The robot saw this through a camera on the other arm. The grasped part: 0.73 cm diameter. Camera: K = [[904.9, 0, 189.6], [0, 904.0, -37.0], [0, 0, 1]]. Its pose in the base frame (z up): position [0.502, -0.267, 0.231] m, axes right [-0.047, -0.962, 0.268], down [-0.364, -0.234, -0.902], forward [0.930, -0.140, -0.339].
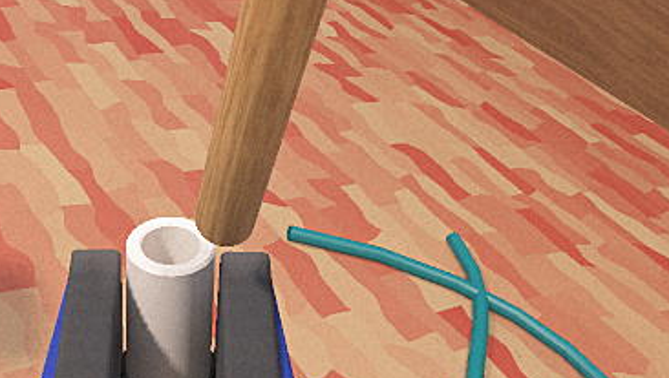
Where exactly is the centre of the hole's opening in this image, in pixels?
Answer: [171, 243]
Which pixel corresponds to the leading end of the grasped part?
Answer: [224, 218]
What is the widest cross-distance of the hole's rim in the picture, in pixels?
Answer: 60
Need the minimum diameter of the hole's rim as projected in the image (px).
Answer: 39
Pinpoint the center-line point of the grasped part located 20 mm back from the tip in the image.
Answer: [250, 122]
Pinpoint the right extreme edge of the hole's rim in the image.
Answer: [201, 244]
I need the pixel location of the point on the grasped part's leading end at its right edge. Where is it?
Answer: [254, 221]
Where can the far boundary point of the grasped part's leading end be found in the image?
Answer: [226, 191]
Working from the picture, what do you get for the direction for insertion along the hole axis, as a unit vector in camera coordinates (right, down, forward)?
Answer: [-0.03, 0.93, 0.36]
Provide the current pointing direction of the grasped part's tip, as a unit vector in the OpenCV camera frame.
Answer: [-0.11, 0.70, 0.71]
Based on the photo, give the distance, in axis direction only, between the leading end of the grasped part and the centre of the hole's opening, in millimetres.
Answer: 9.5
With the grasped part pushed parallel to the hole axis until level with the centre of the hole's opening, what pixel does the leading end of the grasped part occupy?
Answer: [221, 281]
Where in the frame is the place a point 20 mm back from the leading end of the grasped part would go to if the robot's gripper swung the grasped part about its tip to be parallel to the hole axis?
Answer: [231, 70]
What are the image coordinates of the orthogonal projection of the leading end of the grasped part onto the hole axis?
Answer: [172, 182]
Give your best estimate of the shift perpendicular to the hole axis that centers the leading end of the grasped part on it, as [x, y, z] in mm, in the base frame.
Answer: [7.4, 5.8, -1.5]
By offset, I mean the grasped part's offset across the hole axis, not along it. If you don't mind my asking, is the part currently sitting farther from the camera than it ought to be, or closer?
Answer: closer
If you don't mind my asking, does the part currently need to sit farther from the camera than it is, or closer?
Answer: farther
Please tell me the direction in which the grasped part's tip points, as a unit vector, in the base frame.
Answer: [0.41, -0.16, -0.90]
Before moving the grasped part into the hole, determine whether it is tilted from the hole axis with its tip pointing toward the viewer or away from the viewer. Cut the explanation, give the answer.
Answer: away
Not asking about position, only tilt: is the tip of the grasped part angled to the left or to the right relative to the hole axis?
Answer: left
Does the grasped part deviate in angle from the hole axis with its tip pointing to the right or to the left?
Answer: left
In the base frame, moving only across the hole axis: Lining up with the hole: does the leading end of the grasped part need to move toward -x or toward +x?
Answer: +x
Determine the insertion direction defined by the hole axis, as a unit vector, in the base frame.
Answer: [0.00, -0.24, -0.97]
